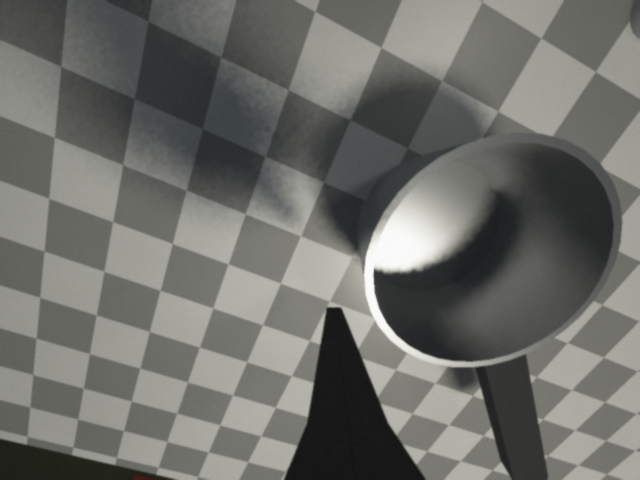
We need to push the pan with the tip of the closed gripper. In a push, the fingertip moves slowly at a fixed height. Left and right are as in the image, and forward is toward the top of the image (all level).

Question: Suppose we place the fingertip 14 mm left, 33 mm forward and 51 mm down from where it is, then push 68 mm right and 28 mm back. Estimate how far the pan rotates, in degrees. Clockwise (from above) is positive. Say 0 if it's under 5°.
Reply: -13
